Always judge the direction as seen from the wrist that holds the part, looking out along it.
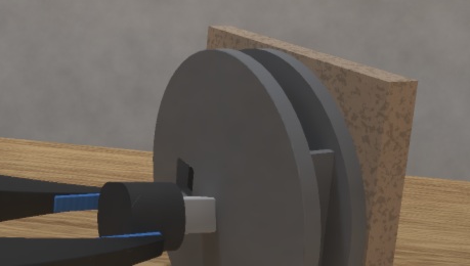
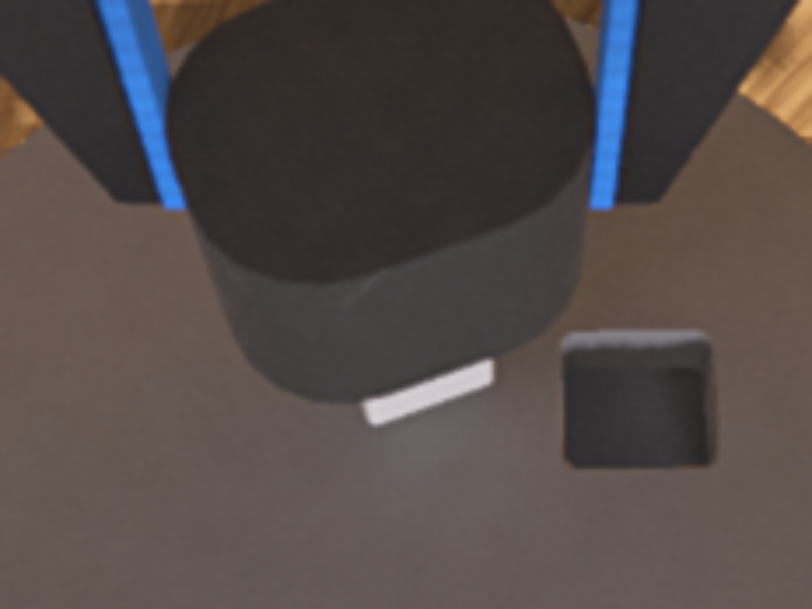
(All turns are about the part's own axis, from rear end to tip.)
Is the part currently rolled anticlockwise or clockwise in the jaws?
anticlockwise
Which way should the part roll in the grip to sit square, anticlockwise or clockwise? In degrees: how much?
21° clockwise
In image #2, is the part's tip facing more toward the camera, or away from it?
away
